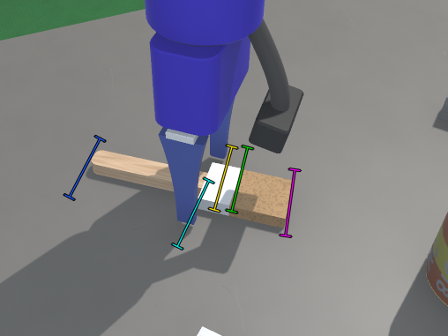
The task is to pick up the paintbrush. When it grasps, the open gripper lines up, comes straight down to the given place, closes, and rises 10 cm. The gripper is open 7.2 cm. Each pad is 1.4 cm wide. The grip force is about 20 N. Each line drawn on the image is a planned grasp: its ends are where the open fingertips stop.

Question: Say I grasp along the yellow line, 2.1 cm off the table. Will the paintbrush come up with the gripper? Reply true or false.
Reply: false
